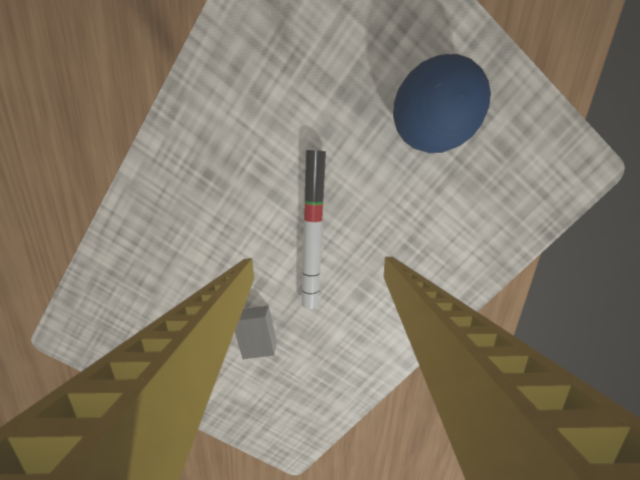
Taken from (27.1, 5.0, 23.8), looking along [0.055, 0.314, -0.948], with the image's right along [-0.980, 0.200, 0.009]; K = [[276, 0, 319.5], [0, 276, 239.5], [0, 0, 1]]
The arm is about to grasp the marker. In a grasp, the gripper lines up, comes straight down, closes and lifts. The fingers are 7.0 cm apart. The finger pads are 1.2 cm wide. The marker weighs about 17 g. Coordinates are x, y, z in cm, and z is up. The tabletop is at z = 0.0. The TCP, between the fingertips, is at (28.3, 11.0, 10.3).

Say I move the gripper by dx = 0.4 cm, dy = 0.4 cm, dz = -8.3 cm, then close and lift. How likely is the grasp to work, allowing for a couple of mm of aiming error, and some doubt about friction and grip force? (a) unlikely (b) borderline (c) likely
a
